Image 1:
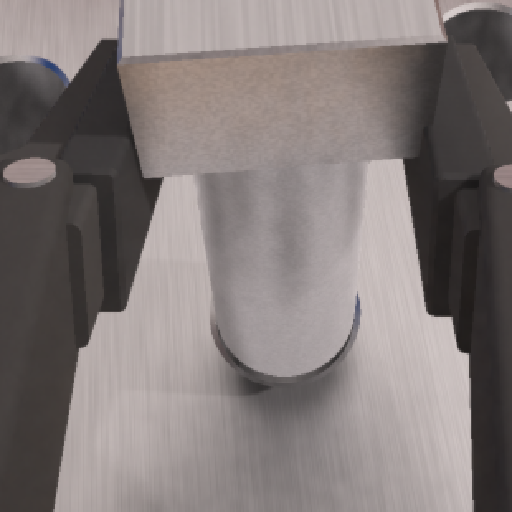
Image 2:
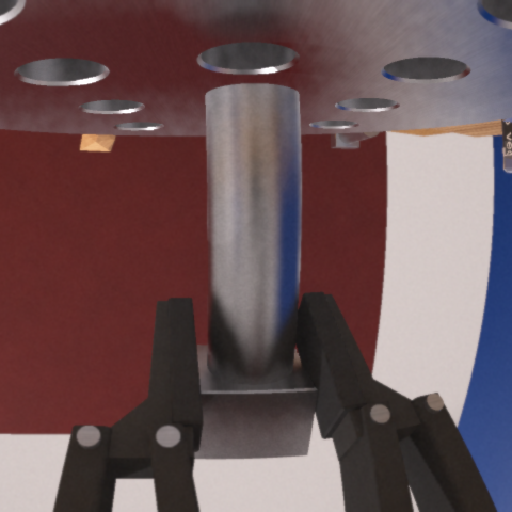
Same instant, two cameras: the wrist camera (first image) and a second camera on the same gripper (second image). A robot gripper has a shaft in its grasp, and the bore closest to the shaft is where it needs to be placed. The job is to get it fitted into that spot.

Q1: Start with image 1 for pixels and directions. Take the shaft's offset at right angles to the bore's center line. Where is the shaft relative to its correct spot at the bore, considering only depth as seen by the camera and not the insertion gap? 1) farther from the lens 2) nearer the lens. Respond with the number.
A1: 2
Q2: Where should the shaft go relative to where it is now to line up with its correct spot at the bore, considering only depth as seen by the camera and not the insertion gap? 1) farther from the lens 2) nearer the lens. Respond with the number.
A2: 1
